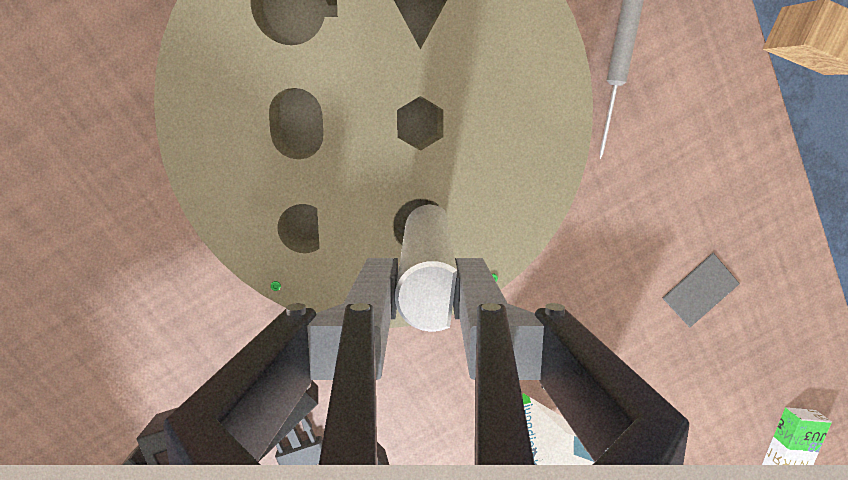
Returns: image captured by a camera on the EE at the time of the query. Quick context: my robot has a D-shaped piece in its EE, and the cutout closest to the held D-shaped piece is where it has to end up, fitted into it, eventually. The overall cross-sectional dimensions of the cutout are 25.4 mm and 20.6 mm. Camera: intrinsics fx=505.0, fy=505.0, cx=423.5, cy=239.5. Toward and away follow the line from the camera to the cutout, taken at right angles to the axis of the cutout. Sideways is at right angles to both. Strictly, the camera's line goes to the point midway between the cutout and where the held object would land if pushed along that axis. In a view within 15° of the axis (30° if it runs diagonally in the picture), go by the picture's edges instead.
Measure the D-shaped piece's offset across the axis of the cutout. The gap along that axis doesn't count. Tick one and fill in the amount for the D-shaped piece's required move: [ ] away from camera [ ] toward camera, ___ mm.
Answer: Toward camera, 2 mm
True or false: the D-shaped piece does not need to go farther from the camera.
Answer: True
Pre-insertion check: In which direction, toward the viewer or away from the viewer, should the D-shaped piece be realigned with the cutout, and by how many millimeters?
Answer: Toward the viewer, 2 mm
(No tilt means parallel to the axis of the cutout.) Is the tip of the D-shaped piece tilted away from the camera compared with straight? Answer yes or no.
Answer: yes
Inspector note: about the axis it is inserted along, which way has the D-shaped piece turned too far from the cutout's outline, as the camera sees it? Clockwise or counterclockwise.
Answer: clockwise
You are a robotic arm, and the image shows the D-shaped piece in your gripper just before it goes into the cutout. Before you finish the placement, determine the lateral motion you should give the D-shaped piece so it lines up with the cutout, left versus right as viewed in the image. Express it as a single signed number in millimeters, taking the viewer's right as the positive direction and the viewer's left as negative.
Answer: -4 mm
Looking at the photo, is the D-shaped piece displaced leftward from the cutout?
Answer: No
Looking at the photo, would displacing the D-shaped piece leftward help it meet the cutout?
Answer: Yes
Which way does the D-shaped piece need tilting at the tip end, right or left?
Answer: Left
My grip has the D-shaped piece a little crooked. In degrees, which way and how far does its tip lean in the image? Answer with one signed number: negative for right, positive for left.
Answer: -4.9°
